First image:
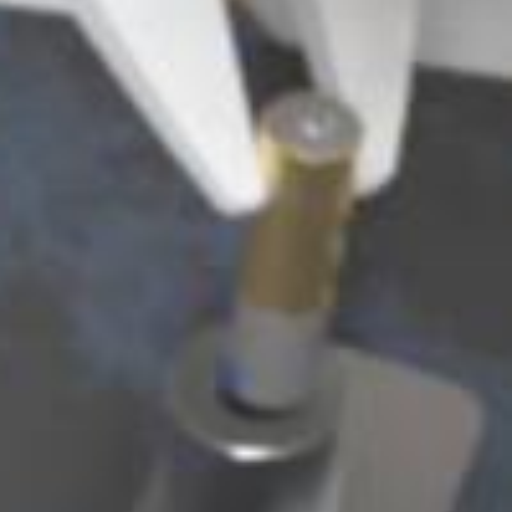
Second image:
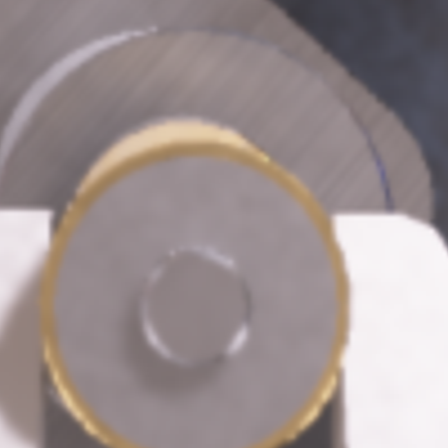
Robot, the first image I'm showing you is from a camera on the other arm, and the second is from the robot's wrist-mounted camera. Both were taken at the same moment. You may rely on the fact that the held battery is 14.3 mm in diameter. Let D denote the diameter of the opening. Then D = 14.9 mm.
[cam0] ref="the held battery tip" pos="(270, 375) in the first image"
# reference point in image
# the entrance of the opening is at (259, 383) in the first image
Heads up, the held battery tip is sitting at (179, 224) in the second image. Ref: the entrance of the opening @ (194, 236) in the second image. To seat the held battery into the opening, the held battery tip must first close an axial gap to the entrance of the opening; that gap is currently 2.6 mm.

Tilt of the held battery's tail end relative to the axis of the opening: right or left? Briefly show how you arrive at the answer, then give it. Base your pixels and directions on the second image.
Tip at (179, 224)
50 mm back along its center line: (196, 304)
If it were straight, that would be at (273, 309)
The difference has a component of 77.4 px left
At about 21.89 px/mm, that's 77.4 / 21.89 = 3.5 mm
Its tail end leans asin(3.5 / 50) = 4° that way, so its tip points right
Final answer: Left
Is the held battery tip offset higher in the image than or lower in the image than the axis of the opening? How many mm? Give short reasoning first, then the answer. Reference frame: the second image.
Tip at (179, 224), opening at (194, 236)
Gap along the axis ≈ 2.6 mm
Pushed straight in, it lands at (176, 221)
Its miss has a component of 15.2 px up in the image
Scale that way ≈ 15.22 px/mm
Offset = 15.2 / 15.22 = 1.0 mm
Final answer: 1.0 mm higher
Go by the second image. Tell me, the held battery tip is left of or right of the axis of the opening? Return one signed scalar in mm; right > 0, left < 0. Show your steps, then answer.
Tip at (179, 224), opening at (194, 236)
Gap along the axis ≈ 2.6 mm
Pushed straight in, it lands at (176, 221)
Its miss has a component of 18.2 px left
Scale that way ≈ 14.36 px/mm
Offset = 18.2 / 14.36 = 1.3 mm
Final answer: -1.3
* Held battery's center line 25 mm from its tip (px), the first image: (290, 257)
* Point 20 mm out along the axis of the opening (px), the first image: (265, 293)
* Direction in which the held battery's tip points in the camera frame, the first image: [-0.11, 0.74, 0.66]
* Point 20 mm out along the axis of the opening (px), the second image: (225, 263)
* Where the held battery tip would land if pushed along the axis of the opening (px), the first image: (269, 386)
